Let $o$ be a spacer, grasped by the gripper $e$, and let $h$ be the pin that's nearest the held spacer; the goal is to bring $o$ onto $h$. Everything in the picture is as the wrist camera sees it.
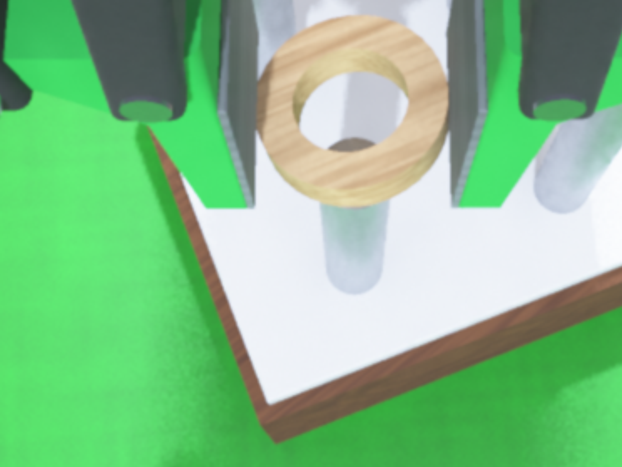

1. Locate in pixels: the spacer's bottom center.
(355, 121)
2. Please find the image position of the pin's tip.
(354, 173)
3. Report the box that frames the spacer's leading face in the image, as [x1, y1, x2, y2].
[263, 39, 450, 207]
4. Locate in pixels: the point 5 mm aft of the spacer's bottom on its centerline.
(350, 101)
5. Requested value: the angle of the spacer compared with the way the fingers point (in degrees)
9
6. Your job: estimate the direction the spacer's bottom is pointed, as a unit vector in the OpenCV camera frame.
[0.13, 0.31, 0.94]
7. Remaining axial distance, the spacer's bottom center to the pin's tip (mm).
9 mm
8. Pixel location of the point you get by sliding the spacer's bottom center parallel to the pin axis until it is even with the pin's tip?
(355, 148)
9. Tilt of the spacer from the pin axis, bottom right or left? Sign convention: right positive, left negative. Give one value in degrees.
8
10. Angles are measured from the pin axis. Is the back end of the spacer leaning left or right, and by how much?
Left, 8°
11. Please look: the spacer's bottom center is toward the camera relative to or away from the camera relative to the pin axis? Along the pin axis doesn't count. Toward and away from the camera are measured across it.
away
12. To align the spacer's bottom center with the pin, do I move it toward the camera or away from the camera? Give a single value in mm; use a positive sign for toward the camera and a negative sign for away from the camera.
4
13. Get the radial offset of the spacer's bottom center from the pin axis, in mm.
4
